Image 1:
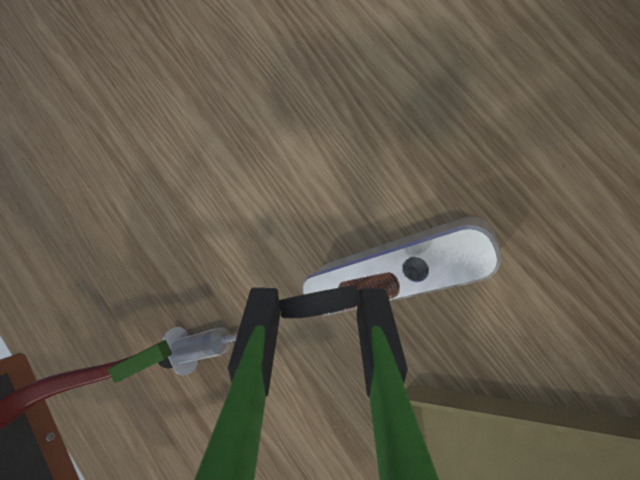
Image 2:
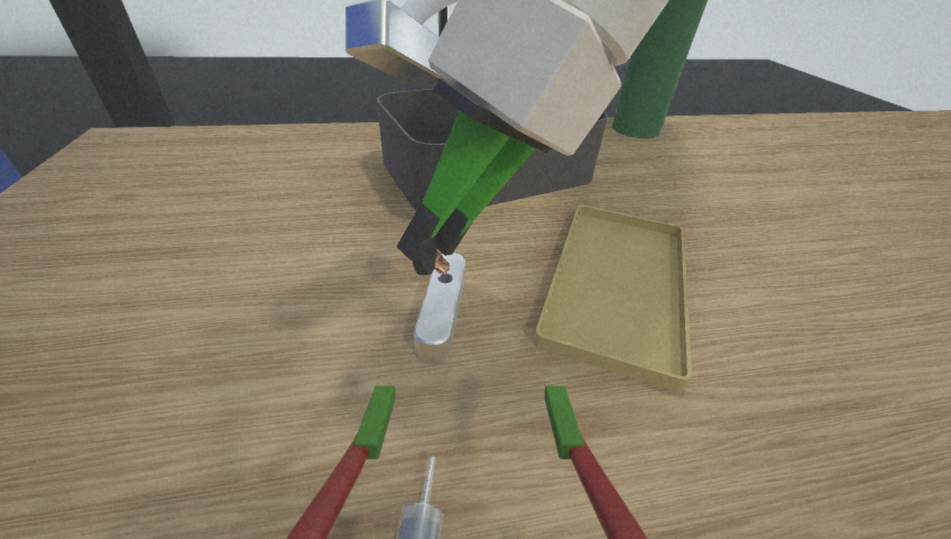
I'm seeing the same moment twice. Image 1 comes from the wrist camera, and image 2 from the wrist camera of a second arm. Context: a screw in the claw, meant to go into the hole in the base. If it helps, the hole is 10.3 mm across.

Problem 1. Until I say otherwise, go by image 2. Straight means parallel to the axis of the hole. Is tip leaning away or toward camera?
away
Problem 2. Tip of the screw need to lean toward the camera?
Yes
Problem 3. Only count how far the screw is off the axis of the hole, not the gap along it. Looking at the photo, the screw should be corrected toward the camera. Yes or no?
No
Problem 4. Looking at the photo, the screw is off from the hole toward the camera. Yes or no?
Yes
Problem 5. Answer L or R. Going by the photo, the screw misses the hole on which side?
L
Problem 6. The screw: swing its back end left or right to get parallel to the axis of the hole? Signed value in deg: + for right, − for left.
20
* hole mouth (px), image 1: (414, 269)
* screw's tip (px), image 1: (391, 284)
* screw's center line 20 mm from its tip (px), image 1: (347, 295)
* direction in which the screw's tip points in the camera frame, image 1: [0.88, -0.11, 0.47]
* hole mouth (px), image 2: (445, 278)
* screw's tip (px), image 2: (443, 267)
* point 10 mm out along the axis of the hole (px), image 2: (445, 267)
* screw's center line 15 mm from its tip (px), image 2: (435, 259)
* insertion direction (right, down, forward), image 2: [-0.04, 0.77, 0.64]
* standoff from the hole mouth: 15 mm
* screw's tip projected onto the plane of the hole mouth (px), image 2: (443, 283)
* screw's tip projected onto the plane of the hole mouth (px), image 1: (400, 272)
